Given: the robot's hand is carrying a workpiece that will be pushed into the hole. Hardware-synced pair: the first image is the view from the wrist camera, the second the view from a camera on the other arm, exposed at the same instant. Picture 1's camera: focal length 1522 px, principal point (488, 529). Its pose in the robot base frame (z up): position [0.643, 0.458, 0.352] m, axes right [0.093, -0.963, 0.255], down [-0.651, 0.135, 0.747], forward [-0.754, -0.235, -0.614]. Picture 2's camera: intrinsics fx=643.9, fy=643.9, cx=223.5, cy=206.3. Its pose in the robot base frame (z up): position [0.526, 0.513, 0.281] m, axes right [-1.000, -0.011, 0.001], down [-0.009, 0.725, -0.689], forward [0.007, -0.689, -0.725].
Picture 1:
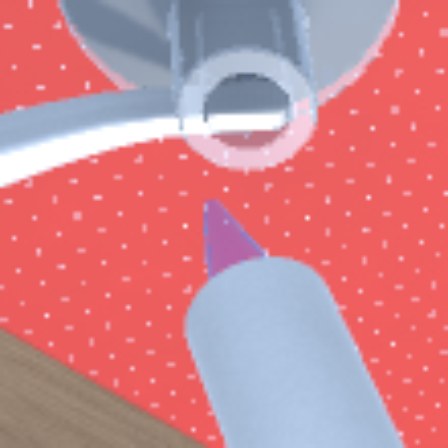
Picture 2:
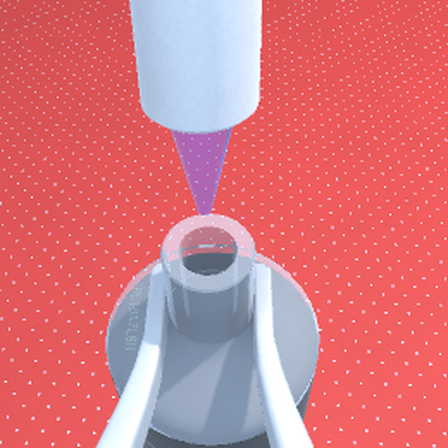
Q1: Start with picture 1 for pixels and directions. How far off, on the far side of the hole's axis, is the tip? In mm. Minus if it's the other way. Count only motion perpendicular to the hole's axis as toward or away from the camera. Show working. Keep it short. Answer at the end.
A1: Picture 1: tip at (211, 206), hole at (247, 112)
Picture 2: tip at (204, 211), hole at (208, 250)
Let g be the gap along the axis, d the offset away from picture 1's camera, and s the offset to the right in picture 1
s ≈ -5.4 mm
In picture 1 it looks 10.2 mm out along the axis: 0.55 g + 0.83 d + 0.02 s = 10.2
In picture 2 it looks -0.2 mm across the axis (right is positive): 1.0 d + 0.03 s = -0.2
Solving: g = 18.8 mm, d = 0.0 mm
Answer: 0.0

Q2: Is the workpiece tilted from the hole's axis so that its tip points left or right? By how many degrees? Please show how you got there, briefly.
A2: Tip at (211, 206)
30 mm back along its center line: (283, 375)
If it were straight, that would be at (226, 382)
The difference has a component of 58.1 px right
At about 9.65 px/mm, that's 58.1 / 9.65 = 6.0 mm
Its tail end leans asin(6.0 / 30) = 12° that way, so its tip points left
Answer: Left, 12 deg

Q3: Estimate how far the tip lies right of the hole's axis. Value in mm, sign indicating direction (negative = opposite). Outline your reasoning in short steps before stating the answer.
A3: Tip at (211, 206), hole at (247, 112)
Gap along the axis ≈ 18.7 mm
Pushed straight in, it lands at (203, 114)
Its miss has a component of 43.7 px left
Scale that way ≈ 8.09 px/mm
Offset = 43.7 / 8.09 = 5.4 mm
Answer: -5.4
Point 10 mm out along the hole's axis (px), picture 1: (252, 159)
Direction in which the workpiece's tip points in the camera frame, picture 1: [-0.36, -0.72, 0.59]
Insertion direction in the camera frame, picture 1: [-0.17, -0.75, 0.64]
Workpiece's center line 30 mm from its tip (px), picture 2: (197, 34)
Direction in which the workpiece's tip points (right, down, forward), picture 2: [0.01, 0.77, 0.64]
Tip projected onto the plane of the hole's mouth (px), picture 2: (208, 274)

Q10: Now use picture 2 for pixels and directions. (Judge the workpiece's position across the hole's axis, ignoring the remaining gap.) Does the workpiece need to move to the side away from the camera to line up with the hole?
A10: Yes

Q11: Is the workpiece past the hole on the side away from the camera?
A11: No
